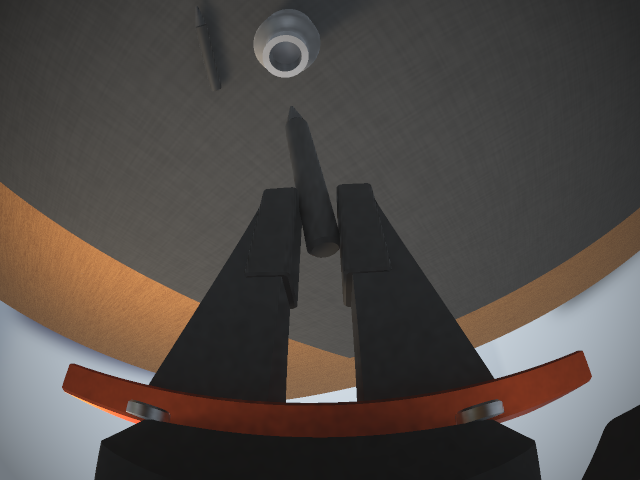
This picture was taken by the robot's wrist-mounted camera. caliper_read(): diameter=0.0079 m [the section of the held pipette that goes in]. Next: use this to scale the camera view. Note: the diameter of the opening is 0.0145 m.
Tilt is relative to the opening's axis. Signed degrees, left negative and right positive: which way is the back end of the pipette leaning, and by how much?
+7°
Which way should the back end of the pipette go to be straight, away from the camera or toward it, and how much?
Toward the camera, 6 degrees.
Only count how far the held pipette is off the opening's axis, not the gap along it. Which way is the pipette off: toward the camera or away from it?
Away from the camera, 17.4 mm.
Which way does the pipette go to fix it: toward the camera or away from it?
Toward the camera, 17.4 mm.
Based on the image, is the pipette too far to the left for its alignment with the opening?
No
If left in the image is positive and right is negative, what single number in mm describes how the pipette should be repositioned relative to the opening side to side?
+3.6 mm
